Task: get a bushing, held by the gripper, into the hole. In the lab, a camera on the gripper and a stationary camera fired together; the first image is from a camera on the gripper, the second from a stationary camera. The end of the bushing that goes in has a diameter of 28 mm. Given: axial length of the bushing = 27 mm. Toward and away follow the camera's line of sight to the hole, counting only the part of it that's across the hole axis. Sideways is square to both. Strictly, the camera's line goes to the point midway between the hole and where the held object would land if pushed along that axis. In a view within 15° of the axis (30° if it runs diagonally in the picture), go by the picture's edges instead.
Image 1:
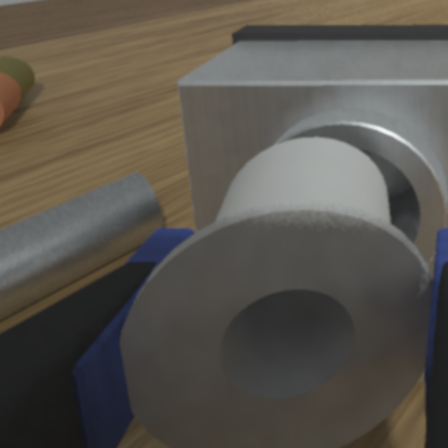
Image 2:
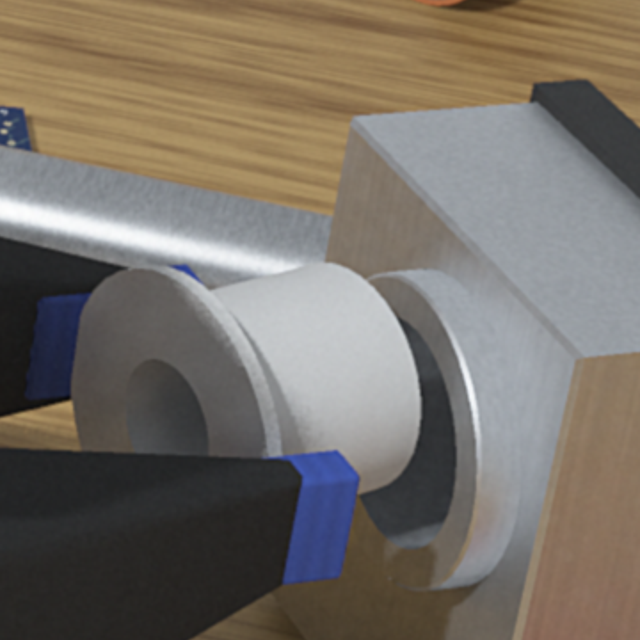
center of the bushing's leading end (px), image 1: (308, 209)
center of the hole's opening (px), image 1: (347, 214)
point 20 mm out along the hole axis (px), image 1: (314, 300)
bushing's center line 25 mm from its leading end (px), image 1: (291, 332)
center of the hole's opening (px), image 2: (397, 431)
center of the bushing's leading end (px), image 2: (342, 376)
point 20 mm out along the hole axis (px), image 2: (248, 447)
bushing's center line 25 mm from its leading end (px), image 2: (178, 422)
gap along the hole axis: 5.8 mm
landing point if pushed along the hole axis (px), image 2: (385, 371)
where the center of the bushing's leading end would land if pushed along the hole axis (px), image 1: (318, 189)

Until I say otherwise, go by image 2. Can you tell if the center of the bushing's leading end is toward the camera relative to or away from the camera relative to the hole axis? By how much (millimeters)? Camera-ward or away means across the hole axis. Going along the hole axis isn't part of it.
away, 1.2 mm

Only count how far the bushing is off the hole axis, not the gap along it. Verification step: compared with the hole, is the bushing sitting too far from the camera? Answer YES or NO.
YES

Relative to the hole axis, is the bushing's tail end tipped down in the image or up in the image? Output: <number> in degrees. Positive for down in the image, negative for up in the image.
8

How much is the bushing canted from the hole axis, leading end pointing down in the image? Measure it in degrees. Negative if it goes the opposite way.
-8

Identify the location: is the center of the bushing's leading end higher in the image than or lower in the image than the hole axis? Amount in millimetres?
higher, 7.3 mm

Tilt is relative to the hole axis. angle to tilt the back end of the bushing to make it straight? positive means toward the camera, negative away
-10°

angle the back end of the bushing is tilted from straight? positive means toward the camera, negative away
+10°

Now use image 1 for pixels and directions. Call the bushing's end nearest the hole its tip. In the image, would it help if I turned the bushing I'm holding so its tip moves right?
Yes
